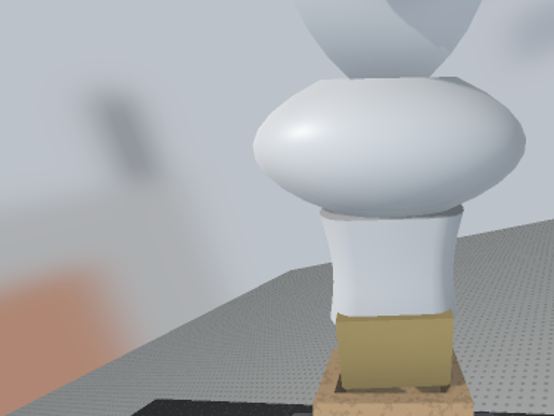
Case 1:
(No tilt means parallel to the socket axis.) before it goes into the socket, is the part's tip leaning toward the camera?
no
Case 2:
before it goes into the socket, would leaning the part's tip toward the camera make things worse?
no
